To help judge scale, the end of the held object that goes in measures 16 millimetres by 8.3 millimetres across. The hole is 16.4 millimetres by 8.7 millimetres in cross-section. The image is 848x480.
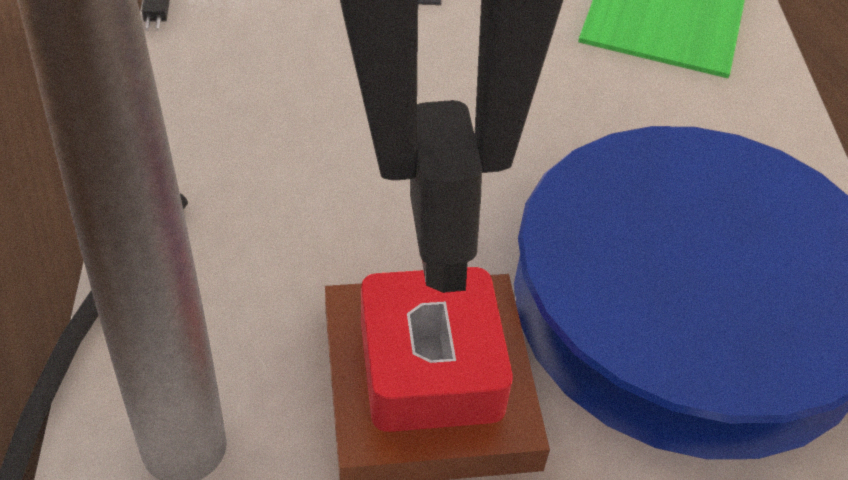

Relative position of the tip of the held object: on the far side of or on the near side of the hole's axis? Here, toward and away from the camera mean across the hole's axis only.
Near side
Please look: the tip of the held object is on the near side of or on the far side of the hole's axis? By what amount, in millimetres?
3.6 mm to the near side
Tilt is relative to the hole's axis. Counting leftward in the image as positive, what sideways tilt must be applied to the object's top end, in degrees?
-3°
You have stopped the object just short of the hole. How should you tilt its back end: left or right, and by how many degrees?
Right, 3°
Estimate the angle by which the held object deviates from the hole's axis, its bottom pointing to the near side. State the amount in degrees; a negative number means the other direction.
0
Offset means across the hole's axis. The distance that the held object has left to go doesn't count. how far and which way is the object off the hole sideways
1.0 mm right
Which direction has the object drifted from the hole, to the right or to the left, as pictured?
It has drifted to the right.
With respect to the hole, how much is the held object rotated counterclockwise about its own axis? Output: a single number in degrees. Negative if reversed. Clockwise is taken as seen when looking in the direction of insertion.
0
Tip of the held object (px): [441, 264]
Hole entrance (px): [430, 332]
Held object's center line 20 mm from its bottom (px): [443, 201]
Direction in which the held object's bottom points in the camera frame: [-0.01, 0.66, 0.75]
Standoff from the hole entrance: 30.0 mm
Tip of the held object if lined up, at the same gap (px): [438, 251]
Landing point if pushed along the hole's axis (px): [433, 344]
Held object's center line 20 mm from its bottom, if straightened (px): [448, 201]
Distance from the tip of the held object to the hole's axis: 3.7 mm
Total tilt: 3°
